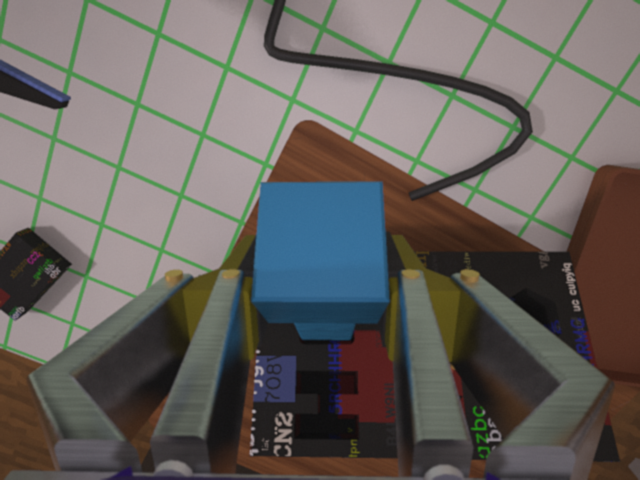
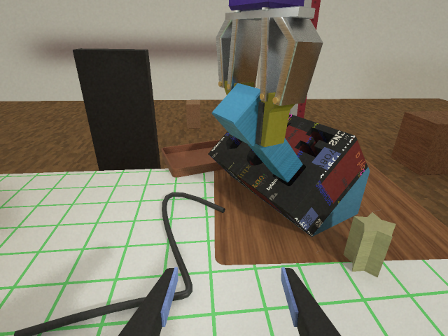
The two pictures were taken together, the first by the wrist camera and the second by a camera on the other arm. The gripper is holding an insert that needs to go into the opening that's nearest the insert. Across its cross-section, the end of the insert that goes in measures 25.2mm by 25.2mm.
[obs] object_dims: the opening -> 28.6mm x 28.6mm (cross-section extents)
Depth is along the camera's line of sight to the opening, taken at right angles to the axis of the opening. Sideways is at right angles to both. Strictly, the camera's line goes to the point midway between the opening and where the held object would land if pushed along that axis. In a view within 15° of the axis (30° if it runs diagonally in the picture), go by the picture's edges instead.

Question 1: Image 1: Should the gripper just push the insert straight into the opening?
Yes. It's lined up and straight, so slide it straight in.
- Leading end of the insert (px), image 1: (326, 314)
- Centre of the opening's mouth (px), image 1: (326, 316)
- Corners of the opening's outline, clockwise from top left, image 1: (300, 289), (353, 290), (354, 344), (298, 344)
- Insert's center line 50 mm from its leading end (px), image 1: (324, 288)
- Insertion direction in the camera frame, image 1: [0.03, 0.38, 0.93]
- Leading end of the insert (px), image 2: (286, 168)
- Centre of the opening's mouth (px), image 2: (288, 171)
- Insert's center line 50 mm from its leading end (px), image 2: (265, 140)
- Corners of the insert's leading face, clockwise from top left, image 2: (286, 155), (303, 164), (287, 182), (271, 172)
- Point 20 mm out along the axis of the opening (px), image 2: (281, 161)
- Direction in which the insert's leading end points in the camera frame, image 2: [0.54, 0.53, 0.66]
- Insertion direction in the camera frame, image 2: [0.54, 0.53, 0.66]
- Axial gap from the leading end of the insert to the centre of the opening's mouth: 6 mm
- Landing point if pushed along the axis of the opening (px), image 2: (289, 171)
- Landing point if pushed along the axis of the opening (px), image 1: (326, 316)
